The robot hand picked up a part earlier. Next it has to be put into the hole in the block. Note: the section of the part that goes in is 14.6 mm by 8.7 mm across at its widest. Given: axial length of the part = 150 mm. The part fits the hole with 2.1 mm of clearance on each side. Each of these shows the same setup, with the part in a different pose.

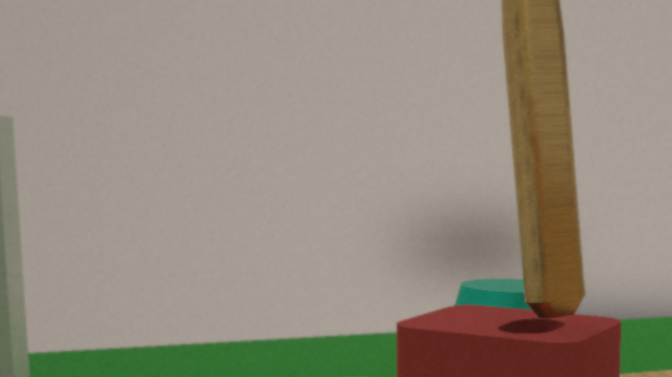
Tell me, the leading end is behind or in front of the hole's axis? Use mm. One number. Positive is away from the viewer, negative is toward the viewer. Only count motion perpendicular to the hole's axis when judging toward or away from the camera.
-3

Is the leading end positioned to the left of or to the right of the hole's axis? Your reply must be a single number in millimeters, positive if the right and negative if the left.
+6

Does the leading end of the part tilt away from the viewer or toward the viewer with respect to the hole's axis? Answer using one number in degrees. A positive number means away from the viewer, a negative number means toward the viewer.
-2

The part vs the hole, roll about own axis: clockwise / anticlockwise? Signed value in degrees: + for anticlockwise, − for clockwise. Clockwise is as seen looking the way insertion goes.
-32
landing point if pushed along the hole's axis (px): [556, 328]

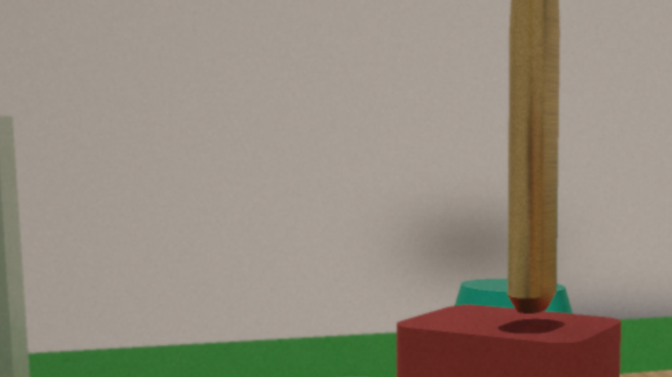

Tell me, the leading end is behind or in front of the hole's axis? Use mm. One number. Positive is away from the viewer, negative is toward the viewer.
0

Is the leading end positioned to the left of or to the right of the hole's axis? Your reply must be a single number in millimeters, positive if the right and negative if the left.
0

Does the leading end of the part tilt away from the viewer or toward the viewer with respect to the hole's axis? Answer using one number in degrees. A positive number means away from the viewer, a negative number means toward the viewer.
0

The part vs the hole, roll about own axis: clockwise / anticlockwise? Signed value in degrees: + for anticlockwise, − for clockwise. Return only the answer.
0
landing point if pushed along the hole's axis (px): [531, 326]

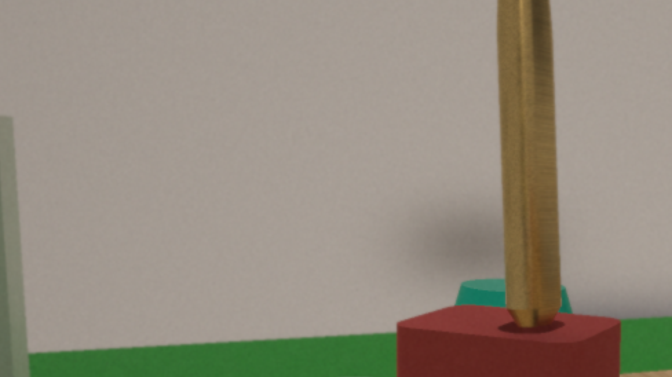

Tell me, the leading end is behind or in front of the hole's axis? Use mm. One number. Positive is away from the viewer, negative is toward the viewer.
-12

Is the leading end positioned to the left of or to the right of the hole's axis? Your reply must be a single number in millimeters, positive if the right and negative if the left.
+1

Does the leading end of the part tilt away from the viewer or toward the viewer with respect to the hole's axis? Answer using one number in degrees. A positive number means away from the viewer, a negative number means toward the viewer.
-6

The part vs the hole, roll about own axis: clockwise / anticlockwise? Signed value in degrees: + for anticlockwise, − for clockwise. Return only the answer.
-9
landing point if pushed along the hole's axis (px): [534, 336]

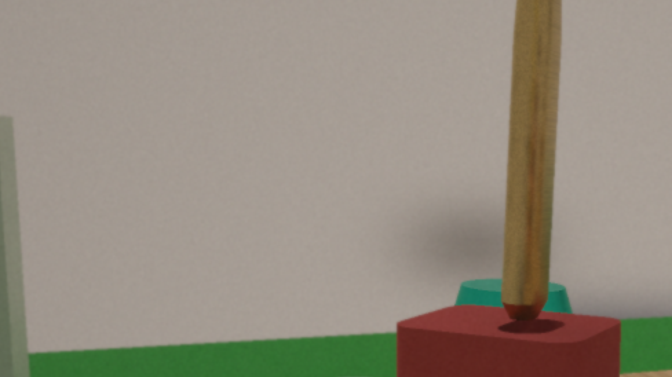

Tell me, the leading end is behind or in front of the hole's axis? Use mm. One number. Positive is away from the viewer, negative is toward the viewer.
-2

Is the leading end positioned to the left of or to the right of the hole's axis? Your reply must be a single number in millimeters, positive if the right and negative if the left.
-2

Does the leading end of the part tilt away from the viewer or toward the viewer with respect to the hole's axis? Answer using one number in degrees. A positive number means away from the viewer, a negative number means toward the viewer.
-1

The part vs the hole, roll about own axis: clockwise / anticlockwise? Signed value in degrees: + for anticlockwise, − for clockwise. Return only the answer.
+6
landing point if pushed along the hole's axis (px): [523, 327]
